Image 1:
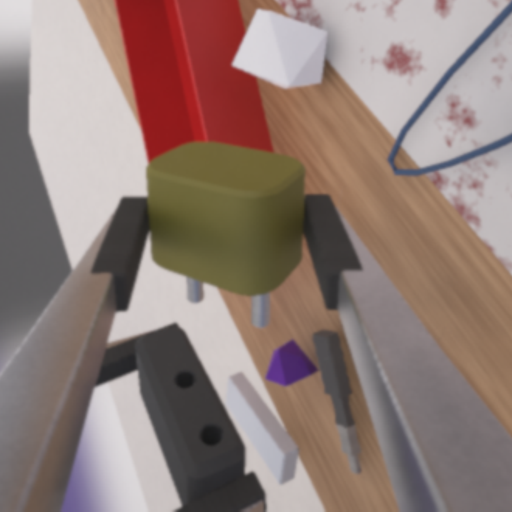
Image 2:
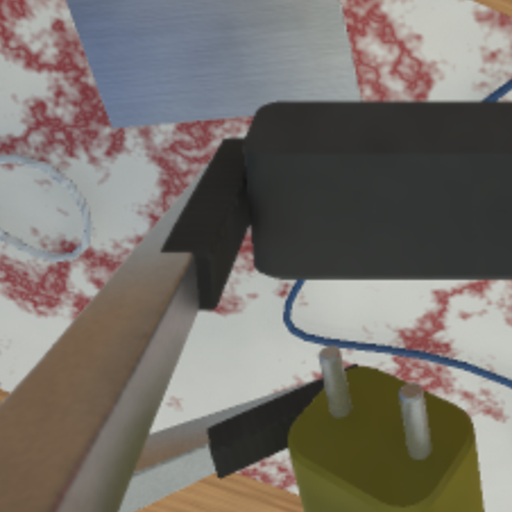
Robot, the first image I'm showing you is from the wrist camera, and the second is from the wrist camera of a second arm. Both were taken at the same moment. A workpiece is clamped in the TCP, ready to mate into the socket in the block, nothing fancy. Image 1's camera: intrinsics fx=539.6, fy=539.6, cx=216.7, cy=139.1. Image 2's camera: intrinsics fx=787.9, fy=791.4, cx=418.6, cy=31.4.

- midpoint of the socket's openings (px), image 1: [197, 405]
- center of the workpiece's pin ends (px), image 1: [226, 311]
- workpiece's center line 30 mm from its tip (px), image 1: [225, 202]
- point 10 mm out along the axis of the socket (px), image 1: [196, 379]
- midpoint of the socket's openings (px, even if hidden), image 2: [372, 250]
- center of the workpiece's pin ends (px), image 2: [368, 370]
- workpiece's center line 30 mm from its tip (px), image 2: [389, 483]
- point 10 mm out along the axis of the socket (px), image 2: [373, 302]
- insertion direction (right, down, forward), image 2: [0.00, -0.94, -0.35]
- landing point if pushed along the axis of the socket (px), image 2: [364, 221]
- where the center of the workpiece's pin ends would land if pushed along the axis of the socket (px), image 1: [227, 400]
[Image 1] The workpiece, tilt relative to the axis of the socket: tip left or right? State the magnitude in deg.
right, 0.2 degrees
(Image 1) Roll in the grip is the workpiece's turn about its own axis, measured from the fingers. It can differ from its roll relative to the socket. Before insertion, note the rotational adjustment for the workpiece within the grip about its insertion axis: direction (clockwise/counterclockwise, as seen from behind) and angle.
Counterclockwise, 31.5°
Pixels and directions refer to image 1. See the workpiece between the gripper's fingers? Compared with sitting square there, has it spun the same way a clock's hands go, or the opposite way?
It has spun the same way as a clock's hands, by 31.5°.
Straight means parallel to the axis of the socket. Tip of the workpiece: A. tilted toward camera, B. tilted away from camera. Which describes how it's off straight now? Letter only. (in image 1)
A
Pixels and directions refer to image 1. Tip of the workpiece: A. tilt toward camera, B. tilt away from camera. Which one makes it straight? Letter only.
B
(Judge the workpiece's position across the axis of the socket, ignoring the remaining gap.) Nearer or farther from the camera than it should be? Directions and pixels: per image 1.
farther
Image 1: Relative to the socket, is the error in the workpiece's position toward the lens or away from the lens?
Away from the lens
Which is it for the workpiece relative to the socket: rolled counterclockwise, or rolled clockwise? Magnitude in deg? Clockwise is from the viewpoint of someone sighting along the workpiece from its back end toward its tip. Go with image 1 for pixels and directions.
counterclockwise, 34.1 degrees
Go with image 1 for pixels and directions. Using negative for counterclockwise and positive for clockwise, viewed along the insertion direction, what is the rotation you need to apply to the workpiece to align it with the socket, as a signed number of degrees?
+34.1°
